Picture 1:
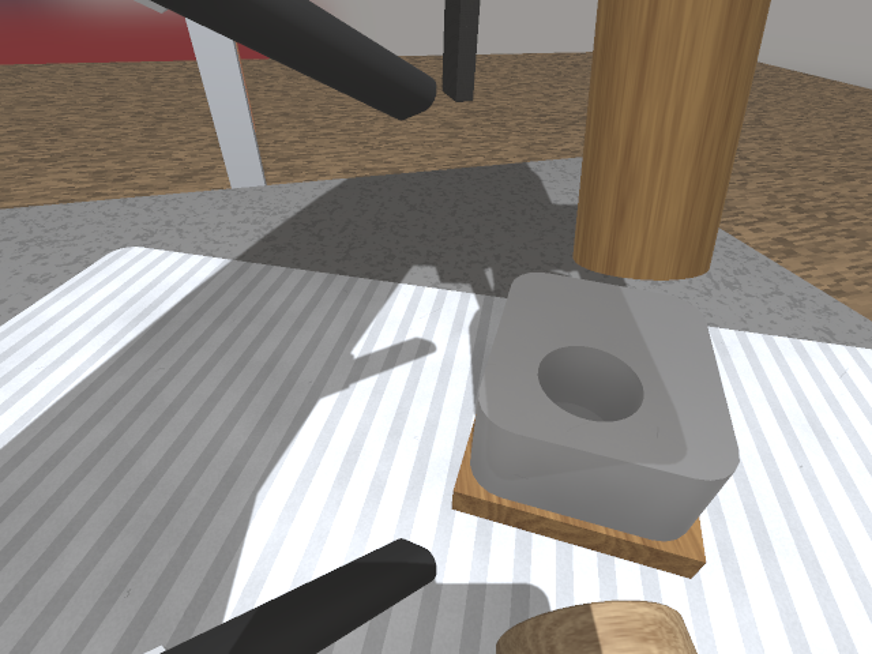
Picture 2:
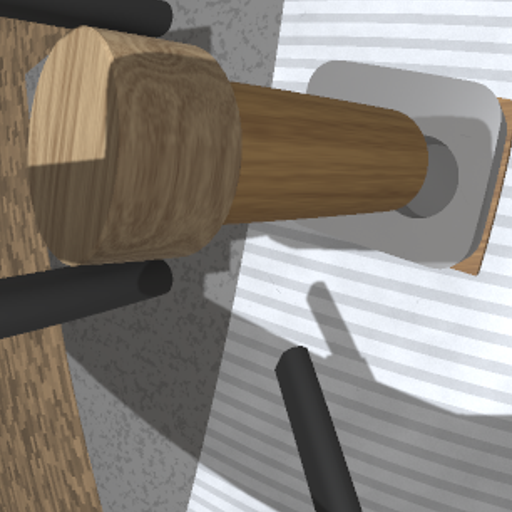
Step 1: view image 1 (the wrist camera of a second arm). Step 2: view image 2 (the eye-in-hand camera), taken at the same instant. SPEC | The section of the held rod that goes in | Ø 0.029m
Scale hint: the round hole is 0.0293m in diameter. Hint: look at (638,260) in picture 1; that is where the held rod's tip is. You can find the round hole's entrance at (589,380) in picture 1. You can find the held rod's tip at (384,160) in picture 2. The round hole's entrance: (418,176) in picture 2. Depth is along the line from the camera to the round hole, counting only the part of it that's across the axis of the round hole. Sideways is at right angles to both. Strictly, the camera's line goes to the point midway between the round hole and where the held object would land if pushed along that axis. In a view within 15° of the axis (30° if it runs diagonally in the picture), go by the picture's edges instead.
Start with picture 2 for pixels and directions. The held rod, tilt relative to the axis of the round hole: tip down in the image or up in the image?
Up

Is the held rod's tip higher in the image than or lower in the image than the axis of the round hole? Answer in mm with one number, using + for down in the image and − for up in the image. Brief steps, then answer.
Tip at (384,160), round hole at (418,176)
Gap along the axis ≈ 39.0 mm
Pushed straight in, it lands at (416,171)
Its miss has a component of 5.4 px up in the image
Scale that way ≈ 2.85 px/mm
Offset = 5.4 / 2.85 = 1.9 mm
So: -1.9

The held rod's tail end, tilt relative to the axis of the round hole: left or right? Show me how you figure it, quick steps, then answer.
Tip at (384,160)
50 mm back along its center line: (258,154)
If it were straight, that would be at (310,134)
The difference has a component of 56.5 px left
At about 4.25 px/mm, that's 56.5 / 4.25 = 13.3 mm
Its tail end leans asin(13.3 / 50) = 15° that way, so its tip points right
So: Left

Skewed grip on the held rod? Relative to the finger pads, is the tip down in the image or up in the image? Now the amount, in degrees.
Down, 2 deg
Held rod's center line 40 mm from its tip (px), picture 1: (670,59)
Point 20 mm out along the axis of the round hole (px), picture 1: (608,326)
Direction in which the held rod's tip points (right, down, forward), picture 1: [0.03, 0.91, 0.42]
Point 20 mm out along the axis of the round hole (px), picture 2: (404,171)
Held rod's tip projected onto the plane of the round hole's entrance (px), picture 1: (595,378)
